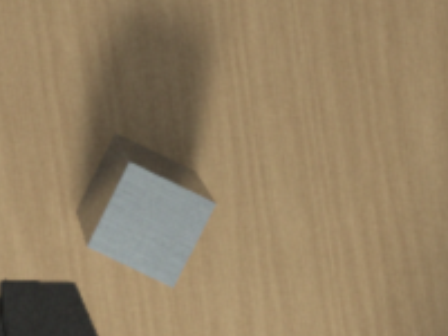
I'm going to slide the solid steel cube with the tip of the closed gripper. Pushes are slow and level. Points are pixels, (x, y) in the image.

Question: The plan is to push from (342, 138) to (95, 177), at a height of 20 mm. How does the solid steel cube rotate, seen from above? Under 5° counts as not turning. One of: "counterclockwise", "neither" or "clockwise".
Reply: counterclockwise
